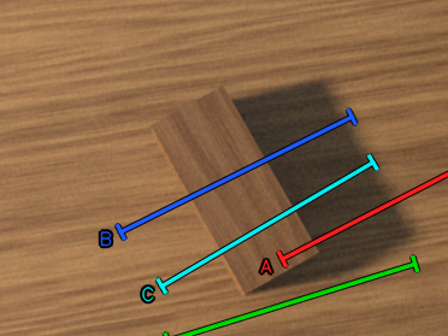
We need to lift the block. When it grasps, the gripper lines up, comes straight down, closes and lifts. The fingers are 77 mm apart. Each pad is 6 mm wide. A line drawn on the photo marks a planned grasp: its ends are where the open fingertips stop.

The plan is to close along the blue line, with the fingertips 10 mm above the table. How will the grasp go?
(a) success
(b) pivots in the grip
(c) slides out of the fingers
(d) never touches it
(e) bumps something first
a
